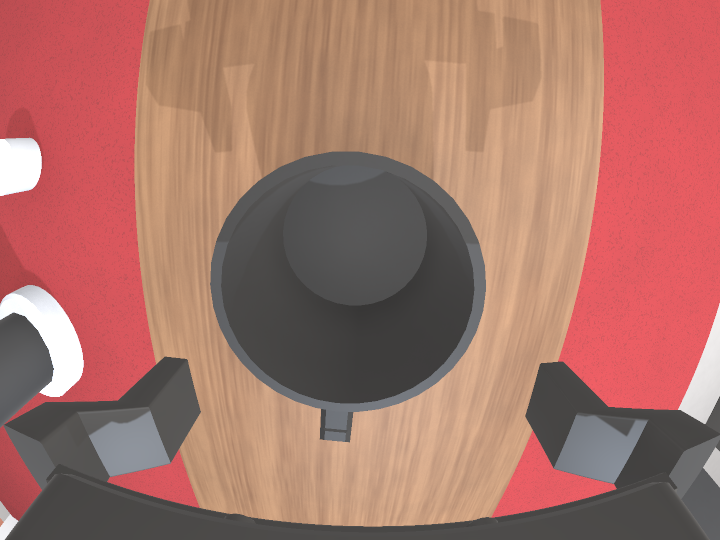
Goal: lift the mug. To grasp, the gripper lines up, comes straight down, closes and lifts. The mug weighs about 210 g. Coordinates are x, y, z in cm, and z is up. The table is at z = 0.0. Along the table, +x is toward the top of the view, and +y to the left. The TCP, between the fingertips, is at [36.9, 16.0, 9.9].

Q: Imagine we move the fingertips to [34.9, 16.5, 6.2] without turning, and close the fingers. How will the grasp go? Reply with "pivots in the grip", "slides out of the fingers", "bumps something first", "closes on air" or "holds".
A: holds

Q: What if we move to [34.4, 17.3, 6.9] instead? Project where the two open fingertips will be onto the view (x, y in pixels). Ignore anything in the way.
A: [207, 392] and [456, 401]

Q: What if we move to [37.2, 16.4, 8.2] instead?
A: [200, 350] and [501, 355]
